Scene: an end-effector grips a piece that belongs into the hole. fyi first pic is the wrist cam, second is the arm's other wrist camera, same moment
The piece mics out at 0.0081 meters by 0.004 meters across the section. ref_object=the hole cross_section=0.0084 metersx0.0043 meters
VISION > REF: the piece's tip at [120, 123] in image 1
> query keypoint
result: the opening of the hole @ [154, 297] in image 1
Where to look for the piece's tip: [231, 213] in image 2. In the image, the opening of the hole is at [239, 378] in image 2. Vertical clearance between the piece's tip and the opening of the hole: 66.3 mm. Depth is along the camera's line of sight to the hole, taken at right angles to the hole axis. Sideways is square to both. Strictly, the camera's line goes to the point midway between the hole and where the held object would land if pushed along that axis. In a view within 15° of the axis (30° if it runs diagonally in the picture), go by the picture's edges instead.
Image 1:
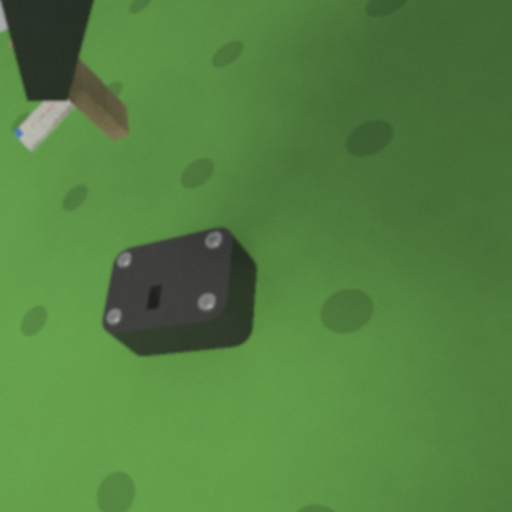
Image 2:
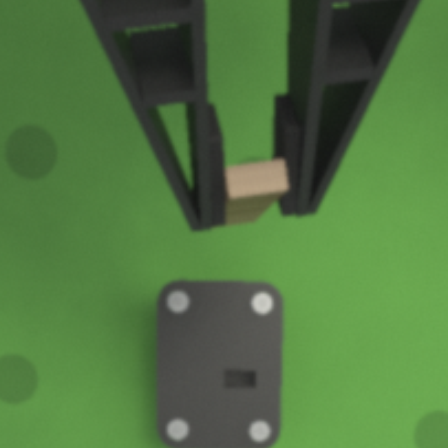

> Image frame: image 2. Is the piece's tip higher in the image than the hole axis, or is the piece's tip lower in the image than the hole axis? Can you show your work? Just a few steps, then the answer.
Tip at [231, 213], hole at [239, 378]
Gap along the axis ≈ 66.3 mm
Pushed straight in, it lands at [236, 253]
Its miss has a component of 124.7 px toward the top of the picture
Scale that way ≈ 4.05 px/mm
Offset = 124.7 / 4.05 = 30.8 mm
Answer: Higher
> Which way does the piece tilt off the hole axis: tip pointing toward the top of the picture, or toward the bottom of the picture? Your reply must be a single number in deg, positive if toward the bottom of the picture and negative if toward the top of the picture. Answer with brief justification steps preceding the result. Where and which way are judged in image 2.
Tip at [231, 213]
30 mm back along its center line: [254, 182]
If it were straight, that would be at [227, 180]
The difference has a component of 1.2 px toward the bottom of the picture
At about 7.64 px/mm, that's 1.2 / 7.64 = 0.2 mm
Its rear end leans asin(0.2 / 30) = 0° that way
Answer: 0
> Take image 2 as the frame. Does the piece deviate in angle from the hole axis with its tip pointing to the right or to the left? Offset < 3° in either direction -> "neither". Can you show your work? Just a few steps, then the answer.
Tip at [231, 213]
30 mm back along its center line: [254, 182]
If it were straight, that would be at [227, 180]
The difference has a component of 27.0 px to the right
At about 7.25 px/mm, that's 27.0 / 7.25 = 3.7 mm
Its rear end leans asin(3.7 / 30) = 7° that way, so its tip points to the left
Answer: Left
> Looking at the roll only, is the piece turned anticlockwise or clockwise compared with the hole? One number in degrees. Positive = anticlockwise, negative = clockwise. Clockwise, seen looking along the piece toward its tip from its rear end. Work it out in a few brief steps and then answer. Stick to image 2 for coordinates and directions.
Across its tip, its midline runs from [229, 201] to [233, 225]
Matched to the hole, that would run from [231, 201] to [231, 225]
So it's rolled about 10° anticlockwise
Answer: 10
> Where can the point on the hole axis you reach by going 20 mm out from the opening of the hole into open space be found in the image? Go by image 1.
[118, 264]
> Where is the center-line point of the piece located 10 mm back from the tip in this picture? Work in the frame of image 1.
[92, 97]
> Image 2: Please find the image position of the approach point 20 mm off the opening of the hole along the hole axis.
[239, 382]
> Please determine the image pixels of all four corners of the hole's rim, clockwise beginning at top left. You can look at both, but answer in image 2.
[223, 369], [256, 370], [256, 387], [223, 386]
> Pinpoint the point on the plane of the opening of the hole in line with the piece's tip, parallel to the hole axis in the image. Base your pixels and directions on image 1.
[250, 276]
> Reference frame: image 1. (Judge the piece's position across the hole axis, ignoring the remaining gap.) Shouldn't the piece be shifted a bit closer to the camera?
No
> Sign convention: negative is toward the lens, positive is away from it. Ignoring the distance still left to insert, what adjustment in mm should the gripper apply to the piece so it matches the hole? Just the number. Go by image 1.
19.4
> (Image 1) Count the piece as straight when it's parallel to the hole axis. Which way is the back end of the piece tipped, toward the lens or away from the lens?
Toward the lens
